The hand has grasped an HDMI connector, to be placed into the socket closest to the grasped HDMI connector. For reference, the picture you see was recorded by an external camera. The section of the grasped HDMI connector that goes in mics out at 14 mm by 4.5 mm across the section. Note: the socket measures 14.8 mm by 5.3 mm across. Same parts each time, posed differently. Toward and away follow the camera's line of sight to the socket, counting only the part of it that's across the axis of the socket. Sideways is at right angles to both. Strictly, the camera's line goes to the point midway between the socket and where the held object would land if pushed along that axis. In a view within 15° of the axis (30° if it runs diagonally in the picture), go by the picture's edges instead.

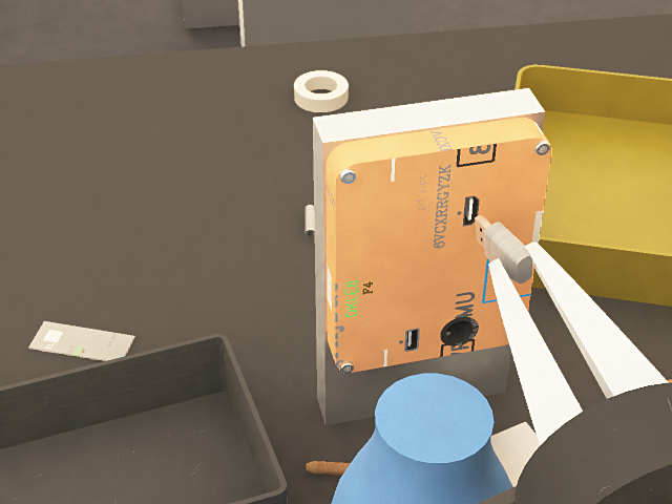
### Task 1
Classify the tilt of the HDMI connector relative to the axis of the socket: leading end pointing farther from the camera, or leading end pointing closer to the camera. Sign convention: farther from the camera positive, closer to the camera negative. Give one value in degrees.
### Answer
-9
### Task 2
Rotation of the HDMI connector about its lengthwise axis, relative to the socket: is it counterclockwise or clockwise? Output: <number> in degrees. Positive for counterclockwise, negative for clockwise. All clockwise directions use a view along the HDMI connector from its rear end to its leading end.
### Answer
10
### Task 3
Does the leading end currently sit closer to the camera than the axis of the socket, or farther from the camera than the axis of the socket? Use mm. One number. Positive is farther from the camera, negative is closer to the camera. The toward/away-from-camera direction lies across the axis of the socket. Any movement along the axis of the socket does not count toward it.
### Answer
0.0
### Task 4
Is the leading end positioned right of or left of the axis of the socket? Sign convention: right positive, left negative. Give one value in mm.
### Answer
0.0
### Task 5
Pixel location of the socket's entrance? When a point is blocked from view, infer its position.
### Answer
[471, 210]
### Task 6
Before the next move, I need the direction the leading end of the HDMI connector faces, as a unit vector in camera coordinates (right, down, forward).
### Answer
[-0.51, -0.58, 0.63]

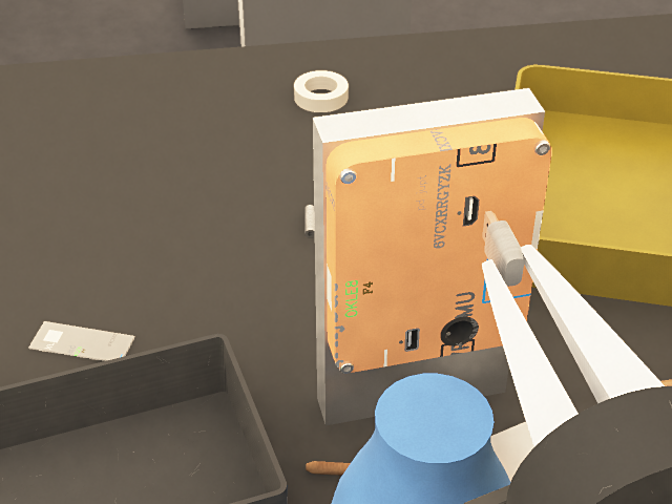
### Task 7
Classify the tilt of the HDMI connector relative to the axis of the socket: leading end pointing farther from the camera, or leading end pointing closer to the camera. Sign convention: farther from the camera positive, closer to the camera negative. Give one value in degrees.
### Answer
-2
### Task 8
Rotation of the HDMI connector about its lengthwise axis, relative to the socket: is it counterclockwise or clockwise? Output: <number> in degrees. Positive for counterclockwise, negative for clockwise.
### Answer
0
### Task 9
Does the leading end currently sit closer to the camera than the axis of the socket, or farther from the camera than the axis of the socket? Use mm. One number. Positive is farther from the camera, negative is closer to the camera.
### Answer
-1.3
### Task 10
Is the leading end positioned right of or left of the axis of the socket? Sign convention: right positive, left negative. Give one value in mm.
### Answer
3.9
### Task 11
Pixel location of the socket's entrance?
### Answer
[471, 210]
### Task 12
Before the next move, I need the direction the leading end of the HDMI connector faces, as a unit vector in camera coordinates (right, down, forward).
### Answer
[-0.24, -0.65, 0.72]

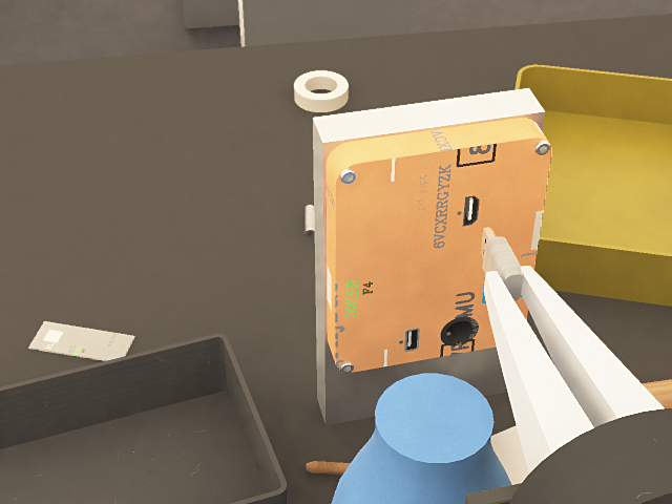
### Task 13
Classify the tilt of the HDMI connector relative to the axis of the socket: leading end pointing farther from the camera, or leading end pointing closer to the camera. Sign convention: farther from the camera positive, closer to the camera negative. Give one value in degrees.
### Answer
0
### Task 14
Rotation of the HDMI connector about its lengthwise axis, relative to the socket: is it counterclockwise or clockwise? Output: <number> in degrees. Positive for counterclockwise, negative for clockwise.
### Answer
0
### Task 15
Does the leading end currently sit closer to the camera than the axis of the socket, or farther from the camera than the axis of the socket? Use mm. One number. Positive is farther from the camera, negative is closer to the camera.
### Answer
0.0
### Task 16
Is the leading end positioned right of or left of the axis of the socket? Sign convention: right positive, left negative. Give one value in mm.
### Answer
0.0
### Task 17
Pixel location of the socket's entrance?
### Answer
[471, 210]
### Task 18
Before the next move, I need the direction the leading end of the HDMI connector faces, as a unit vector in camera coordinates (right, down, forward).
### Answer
[-0.24, -0.63, 0.74]

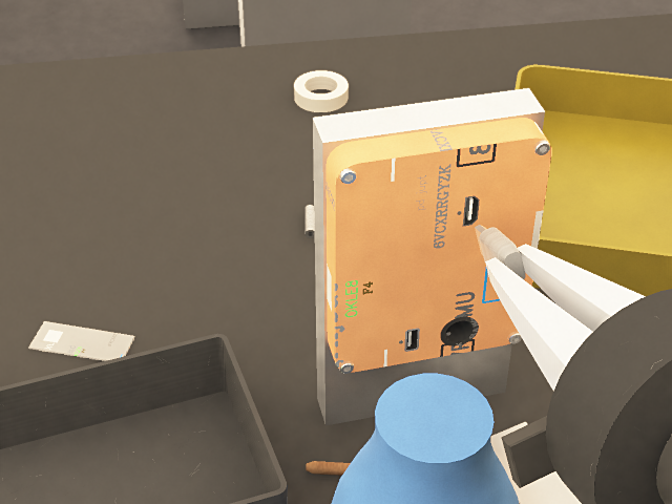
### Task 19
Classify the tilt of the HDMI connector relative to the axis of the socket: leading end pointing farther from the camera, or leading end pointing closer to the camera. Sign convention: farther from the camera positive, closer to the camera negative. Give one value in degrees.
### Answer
11
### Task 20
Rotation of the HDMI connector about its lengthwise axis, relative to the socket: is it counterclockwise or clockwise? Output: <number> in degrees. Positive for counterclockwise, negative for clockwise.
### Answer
12
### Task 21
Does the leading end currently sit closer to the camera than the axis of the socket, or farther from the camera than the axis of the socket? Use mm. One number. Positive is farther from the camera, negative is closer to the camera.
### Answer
7.3
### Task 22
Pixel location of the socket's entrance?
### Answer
[471, 210]
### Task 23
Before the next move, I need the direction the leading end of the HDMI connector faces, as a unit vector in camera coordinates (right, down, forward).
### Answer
[-0.32, -0.40, 0.86]

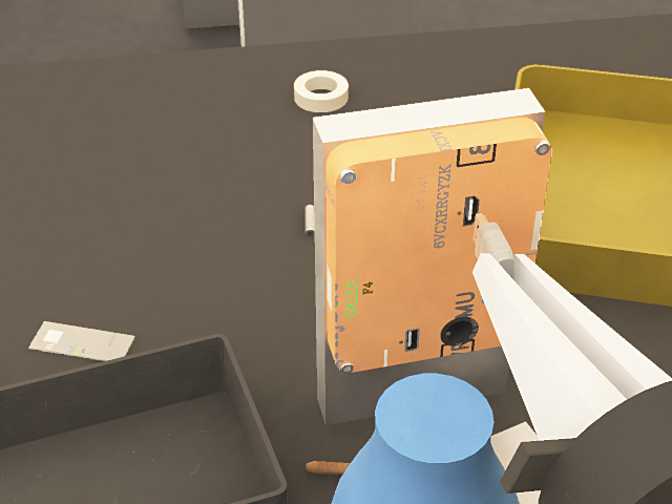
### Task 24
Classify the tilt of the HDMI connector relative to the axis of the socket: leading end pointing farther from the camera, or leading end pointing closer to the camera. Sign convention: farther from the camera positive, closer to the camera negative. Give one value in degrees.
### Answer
0
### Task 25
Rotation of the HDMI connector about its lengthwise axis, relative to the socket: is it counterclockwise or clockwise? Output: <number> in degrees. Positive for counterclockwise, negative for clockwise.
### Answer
0
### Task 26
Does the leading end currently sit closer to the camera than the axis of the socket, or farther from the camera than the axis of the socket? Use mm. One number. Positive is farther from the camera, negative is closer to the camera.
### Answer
-0.1
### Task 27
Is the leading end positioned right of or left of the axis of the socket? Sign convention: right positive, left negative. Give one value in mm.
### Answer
0.0
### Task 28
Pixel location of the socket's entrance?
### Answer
[471, 210]
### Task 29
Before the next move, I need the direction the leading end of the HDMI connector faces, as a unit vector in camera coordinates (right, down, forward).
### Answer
[-0.23, -0.63, 0.74]

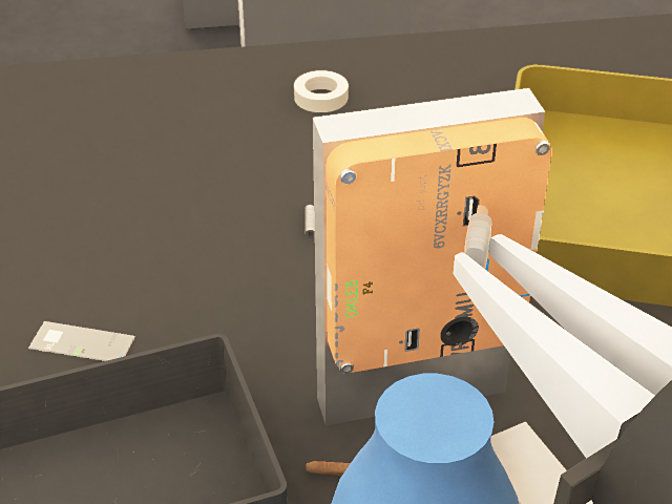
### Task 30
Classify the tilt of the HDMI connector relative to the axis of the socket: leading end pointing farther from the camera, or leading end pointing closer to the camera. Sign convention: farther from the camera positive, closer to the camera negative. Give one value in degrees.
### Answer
15
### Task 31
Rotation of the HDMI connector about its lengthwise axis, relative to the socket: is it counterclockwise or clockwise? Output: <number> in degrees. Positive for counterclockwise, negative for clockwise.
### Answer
0
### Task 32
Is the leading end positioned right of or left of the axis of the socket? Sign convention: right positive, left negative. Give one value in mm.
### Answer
2.5
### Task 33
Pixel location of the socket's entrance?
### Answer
[471, 210]
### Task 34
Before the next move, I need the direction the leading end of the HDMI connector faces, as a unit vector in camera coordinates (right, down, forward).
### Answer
[0.21, -0.59, 0.78]

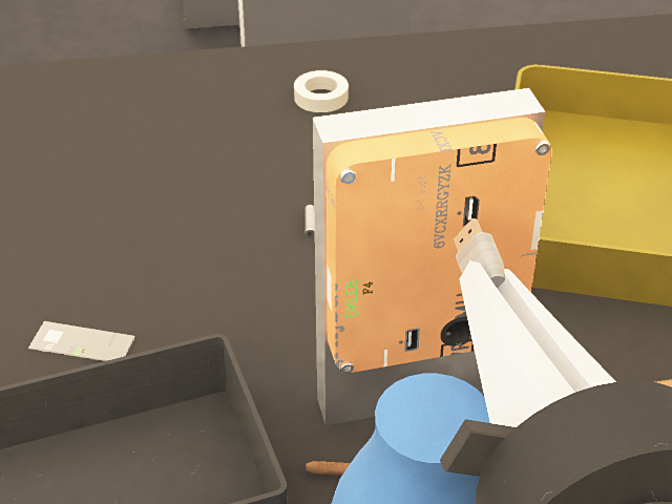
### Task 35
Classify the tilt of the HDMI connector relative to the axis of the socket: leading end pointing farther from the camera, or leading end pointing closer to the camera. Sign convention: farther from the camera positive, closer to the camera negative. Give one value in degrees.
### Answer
-11
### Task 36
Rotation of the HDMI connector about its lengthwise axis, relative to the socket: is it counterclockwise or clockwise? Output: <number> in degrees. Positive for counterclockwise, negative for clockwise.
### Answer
-29
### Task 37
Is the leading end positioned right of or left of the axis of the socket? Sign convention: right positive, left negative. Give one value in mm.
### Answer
-5.4
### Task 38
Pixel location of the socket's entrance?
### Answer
[471, 210]
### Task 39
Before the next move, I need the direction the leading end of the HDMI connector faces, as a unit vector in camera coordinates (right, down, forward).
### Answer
[-0.24, -0.77, 0.59]
